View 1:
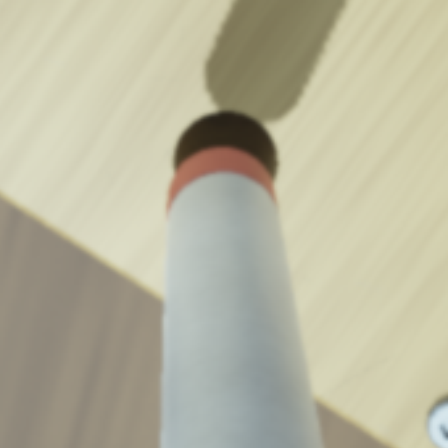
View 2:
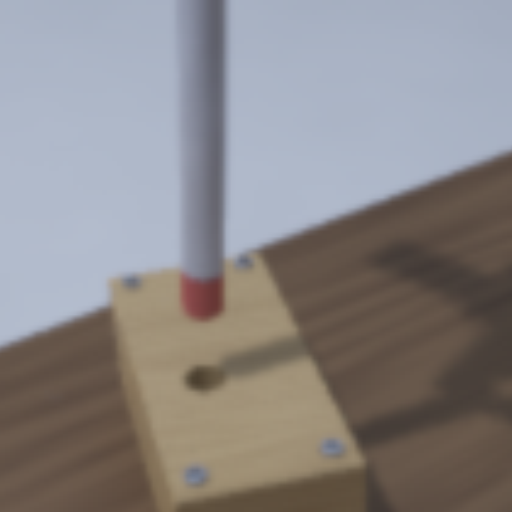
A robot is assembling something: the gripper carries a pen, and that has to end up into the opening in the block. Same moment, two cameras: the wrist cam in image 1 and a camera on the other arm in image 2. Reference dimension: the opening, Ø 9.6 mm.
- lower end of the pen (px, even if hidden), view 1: x=221, y=198
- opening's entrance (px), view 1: x=225, y=162
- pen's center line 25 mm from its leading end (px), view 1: x=227, y=274
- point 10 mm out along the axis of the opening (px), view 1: x=224, y=192
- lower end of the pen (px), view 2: x=203, y=312
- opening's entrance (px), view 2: x=204, y=378
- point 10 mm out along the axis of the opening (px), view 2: x=201, y=341
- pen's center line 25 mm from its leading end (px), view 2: x=202, y=205
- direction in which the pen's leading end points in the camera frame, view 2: [-0.04, 0.76, 0.64]
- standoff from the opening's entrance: 16.7 mm
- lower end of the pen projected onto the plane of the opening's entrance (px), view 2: x=208, y=375
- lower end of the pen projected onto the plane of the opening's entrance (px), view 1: x=224, y=147

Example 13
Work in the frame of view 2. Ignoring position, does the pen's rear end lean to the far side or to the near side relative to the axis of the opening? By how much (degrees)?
1° to the far side

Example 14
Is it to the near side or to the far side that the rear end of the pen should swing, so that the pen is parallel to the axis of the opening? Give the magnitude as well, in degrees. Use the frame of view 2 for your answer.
1° to the near side

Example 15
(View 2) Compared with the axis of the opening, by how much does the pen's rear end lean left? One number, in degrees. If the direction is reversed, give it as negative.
-4

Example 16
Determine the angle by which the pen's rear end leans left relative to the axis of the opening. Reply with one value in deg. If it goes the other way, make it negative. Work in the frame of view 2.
-4

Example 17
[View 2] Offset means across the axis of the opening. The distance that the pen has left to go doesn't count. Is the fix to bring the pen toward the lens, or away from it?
Toward the lens, 1.1 mm.

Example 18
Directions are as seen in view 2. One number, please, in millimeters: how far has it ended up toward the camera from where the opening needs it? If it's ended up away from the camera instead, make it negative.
-1.1 mm

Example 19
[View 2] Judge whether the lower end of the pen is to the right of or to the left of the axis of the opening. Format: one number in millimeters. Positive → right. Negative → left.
0.9

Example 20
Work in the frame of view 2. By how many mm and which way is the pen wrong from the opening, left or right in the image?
0.9 mm right

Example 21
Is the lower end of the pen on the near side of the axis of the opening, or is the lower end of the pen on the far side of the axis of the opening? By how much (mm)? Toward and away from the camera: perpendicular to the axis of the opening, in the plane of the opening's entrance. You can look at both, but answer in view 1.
1.4 mm to the near side
